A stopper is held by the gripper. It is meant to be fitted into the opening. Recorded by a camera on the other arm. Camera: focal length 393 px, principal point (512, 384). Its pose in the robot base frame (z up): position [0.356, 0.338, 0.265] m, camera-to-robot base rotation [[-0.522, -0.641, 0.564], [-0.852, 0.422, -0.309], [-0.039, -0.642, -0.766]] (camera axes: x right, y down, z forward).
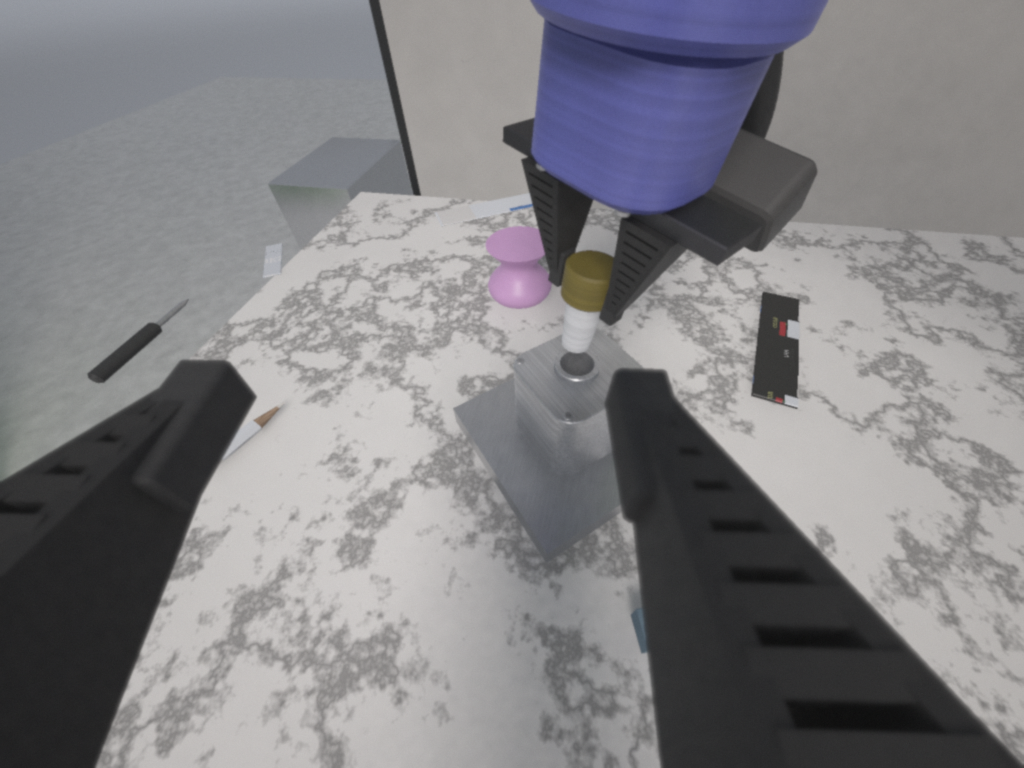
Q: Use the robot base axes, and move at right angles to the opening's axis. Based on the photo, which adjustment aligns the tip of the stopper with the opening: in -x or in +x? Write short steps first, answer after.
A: Move right ≈ 2.1 mm, along [-0.67, -0.74, 0.00]
Move away from the camera ≈ -5.1 mm, along [0.74, -0.67, 0.00]
x: 2.1 × -0.67 + -5.1 × 0.74 = -5.2 mm
So: -x

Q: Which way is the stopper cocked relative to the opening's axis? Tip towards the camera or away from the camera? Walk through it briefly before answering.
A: If it were straight, the stopper would be seen about 46° from end-on
It's seen about 48° from end-on
Its top leans 48 - 46 = 2° away from the camera, so its tip points towards the camera
So: towards

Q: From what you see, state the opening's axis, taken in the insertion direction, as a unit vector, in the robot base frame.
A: [0.00, 0.00, -1.00]

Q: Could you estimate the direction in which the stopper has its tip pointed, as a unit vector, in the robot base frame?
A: [0.04, 0.09, -1.00]

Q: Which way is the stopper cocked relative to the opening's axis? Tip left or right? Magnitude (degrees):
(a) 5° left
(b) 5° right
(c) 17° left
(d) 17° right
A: a

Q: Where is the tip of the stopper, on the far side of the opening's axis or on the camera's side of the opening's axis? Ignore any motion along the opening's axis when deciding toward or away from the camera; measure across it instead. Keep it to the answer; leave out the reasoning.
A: far side

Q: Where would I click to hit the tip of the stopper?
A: (575, 343)

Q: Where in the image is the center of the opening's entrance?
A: (577, 363)

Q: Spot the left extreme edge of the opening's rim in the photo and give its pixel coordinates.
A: (559, 361)

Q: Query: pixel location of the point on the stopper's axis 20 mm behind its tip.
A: (583, 312)

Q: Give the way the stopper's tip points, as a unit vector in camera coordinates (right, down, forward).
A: [-0.06, 0.65, 0.76]

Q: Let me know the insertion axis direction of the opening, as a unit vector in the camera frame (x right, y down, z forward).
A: [0.04, 0.64, 0.77]

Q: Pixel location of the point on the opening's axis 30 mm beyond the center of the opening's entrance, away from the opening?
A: (582, 318)

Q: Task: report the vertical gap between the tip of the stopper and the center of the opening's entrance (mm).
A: 9.1

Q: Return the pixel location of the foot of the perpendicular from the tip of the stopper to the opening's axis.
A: (578, 350)

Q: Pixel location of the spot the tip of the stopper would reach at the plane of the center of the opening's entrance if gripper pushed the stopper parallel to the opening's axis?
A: (573, 355)

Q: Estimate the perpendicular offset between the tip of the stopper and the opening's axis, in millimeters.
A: 5.5
